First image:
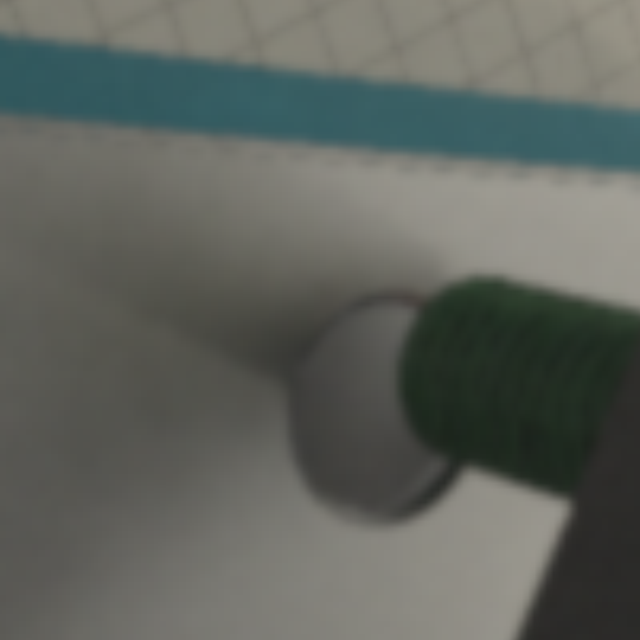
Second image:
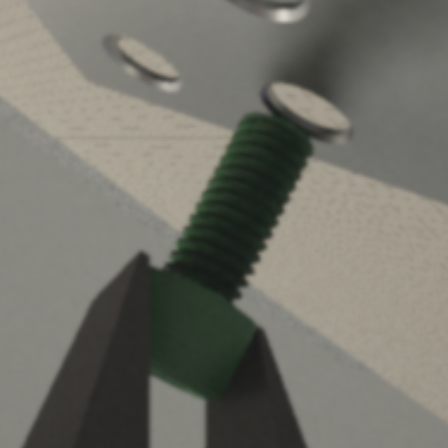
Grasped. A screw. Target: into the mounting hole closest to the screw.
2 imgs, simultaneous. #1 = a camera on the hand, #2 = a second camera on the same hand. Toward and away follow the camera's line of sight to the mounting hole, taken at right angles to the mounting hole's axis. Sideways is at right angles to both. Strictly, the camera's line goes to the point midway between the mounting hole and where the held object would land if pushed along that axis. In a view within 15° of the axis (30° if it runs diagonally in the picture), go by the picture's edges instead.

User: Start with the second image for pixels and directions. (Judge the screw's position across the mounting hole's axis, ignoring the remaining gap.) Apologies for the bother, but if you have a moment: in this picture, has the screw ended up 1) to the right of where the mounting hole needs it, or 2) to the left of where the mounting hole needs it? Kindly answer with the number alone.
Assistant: 2
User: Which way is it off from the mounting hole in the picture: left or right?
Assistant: Left
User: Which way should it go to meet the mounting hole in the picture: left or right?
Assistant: Right
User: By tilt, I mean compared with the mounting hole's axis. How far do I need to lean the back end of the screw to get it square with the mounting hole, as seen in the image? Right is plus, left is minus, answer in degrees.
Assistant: -2°
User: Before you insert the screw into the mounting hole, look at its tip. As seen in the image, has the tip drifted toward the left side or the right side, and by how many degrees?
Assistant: The left side, 2 degrees
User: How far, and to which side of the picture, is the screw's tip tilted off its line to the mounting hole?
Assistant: 2° to the left
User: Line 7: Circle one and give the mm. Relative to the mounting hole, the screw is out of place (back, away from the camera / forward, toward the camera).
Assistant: Back, away from the camera, 7.4 mm
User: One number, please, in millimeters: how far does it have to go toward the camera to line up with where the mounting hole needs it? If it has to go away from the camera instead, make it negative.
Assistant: +7.4 mm
